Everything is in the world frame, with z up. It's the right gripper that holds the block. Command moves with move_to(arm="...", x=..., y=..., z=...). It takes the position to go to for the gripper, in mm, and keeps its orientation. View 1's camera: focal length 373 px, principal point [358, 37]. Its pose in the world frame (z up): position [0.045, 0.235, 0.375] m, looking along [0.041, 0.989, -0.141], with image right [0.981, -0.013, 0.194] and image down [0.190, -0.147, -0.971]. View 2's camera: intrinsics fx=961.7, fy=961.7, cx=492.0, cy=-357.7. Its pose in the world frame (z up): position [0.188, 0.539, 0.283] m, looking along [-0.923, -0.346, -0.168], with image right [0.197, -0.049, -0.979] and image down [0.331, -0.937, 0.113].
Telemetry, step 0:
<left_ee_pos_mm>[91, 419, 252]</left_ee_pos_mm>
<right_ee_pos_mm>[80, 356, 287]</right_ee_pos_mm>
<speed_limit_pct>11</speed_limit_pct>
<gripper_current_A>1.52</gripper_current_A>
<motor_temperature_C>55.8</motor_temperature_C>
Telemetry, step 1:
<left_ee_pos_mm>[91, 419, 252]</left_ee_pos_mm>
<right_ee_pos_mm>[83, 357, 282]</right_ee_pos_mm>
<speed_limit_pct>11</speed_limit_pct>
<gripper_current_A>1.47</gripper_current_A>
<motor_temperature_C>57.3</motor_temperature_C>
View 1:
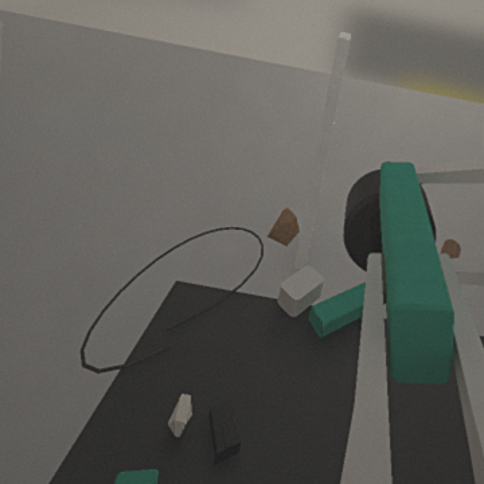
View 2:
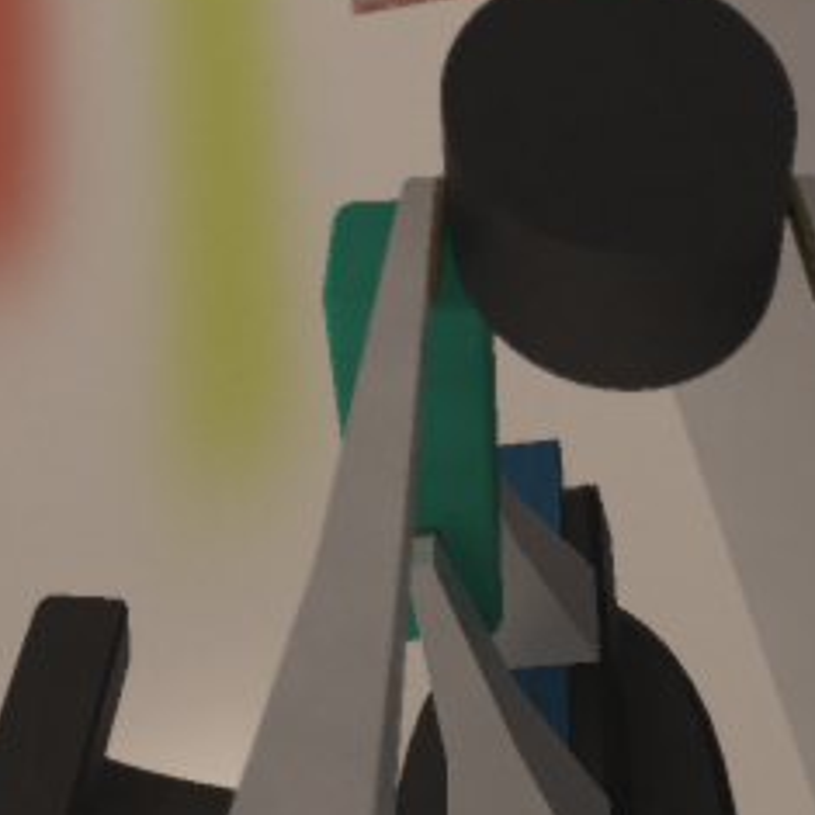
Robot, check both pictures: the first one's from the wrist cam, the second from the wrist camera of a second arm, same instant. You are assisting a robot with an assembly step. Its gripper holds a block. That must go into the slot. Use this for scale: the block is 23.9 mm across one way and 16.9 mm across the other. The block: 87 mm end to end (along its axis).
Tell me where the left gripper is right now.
[91, 419, 252]

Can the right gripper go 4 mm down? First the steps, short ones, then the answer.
Now at [83, 357, 282]
Move by [0, 0, -4]
x: 83 + 0 = 83
y: 357 + 0 = 357
z: 282 - 4 = 278
Answer: move_to(arm="right", x=83, y=357, z=278)

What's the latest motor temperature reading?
57.3 C
